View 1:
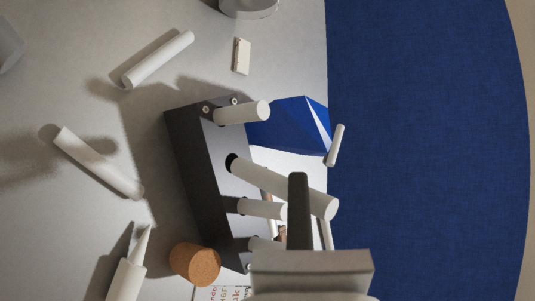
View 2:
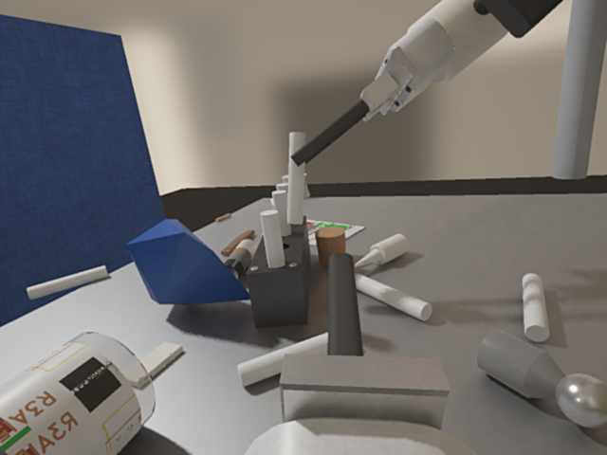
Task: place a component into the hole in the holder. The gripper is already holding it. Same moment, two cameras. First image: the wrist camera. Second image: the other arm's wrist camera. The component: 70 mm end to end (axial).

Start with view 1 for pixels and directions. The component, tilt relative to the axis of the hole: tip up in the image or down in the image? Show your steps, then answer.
Tip at (237, 165)
50 mm back along its center line: (299, 195)
If it were straight, that would be at (305, 167)
The difference has a component of 28.2 px down in the image
At about 1.94 px/mm, that's 28.2 / 1.94 = 14.5 mm
Its tail end leans asin(14.5 / 50) = 17° that way, so its tip points up in the image
So: up
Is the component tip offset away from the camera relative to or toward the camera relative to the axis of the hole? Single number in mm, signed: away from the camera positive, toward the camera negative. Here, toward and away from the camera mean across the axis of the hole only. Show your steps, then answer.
View 1: tip at (237, 165), hole at (232, 163)
View 2: tip at (294, 223), hole at (281, 246)
Let g be the gap along the axis, d the offset away from view 1's camera, and s the offset downward in view 1
s ≈ 1.7 mm
In view 1 it looks 3.0 mm out along the axis: 0.69 g + 0.73 d = 3.0
In view 2 it looks 13.2 mm across the axis (right is positive): -0.87 d + 0.49 s = 13.2
Solving: g = 19.4 mm, d = -14.2 mm
So: -14.2
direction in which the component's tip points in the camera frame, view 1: [-0.71, -0.27, 0.65]
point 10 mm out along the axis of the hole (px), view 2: (279, 235)
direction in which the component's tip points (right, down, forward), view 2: [-0.03, 1.00, 0.05]
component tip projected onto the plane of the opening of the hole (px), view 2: (297, 246)
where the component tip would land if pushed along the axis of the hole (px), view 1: (217, 165)
